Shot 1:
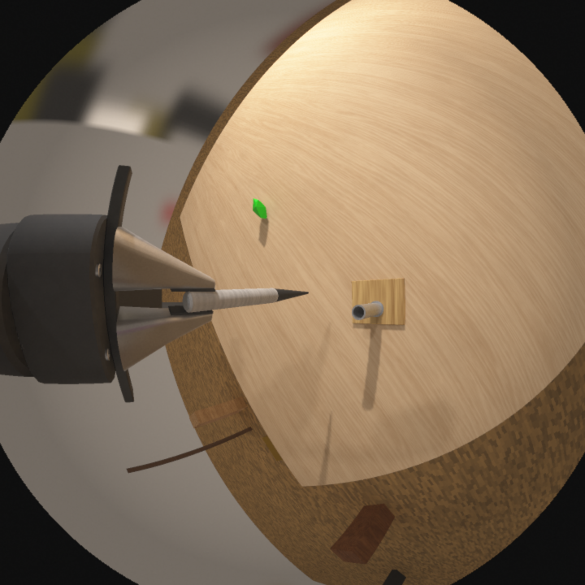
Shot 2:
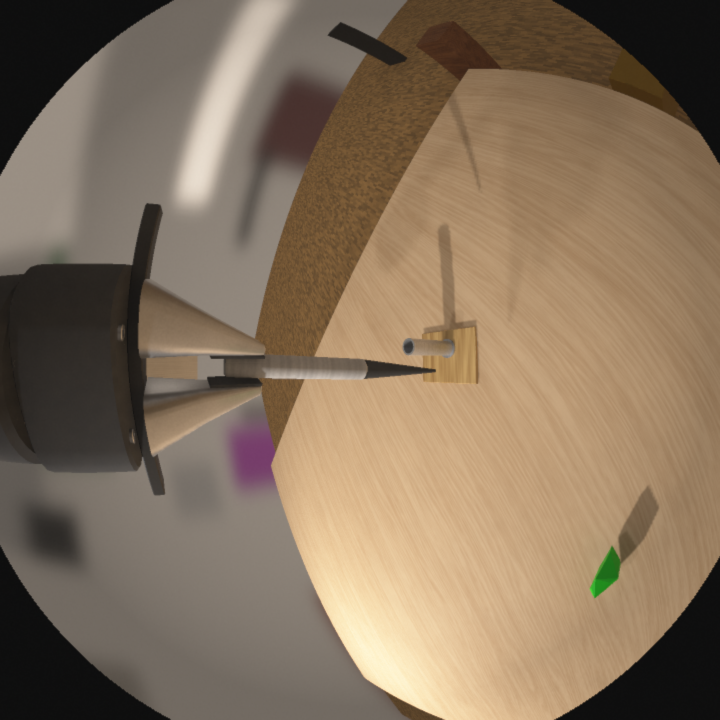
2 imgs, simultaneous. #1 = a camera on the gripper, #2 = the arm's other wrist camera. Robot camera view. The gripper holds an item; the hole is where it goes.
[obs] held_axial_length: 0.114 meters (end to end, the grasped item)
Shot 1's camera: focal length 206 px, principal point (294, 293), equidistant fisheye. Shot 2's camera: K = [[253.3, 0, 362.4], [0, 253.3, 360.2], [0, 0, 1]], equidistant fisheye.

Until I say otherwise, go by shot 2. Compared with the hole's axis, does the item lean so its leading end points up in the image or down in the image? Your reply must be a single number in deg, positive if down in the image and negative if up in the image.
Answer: 2.6

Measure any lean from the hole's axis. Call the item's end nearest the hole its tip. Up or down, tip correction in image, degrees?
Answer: Up 2.6°

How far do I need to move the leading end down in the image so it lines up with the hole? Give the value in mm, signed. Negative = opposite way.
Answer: -16

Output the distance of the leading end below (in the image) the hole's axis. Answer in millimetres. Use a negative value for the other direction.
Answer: 16

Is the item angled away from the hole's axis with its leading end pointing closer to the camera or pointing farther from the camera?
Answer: Closer

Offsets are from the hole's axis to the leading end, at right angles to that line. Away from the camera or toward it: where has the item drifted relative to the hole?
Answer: Toward it
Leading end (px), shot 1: (307, 292)
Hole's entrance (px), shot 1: (358, 312)
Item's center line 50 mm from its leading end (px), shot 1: (271, 295)
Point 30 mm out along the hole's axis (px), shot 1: (342, 315)
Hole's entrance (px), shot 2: (408, 346)
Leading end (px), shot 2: (435, 370)
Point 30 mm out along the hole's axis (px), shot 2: (377, 345)
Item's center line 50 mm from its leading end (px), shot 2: (360, 369)
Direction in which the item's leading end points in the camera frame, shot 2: [0.89, 0.04, 0.46]
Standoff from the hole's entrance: 18 mm
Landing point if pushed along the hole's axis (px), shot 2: (452, 369)
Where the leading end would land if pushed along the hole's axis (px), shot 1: (319, 293)
